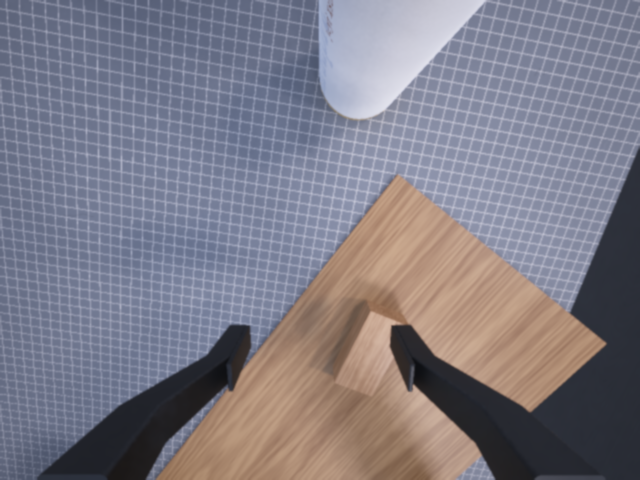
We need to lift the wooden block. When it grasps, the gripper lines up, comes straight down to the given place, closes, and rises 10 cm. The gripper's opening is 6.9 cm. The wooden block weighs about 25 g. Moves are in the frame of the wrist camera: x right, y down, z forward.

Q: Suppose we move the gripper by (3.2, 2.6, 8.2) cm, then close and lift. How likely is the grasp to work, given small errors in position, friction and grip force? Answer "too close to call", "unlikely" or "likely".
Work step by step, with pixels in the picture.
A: Open fingertips: (316, 331) and (402, 331)
Their height above the table: 0.4 cm
Way in: clear.
The fingers overlap it by 1.5 cm from their tips.
Width at the pads: 3.5 cm
Once gripped, the pads press on it about 10° from head-on.
Weight: about 25 g
Center of mass: (369, 347), 1.1 cm horizontally from the middle of where it's gripped
The pads can hold that.
Answer: likely

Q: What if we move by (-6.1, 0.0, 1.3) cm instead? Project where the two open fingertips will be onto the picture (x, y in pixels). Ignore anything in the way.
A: (145, 327) and (272, 327)

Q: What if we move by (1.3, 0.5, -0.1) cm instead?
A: (276, 346) and (416, 346)

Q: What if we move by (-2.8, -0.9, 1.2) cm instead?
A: (204, 311) and (331, 311)

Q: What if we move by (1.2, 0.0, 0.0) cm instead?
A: (275, 335) and (414, 335)
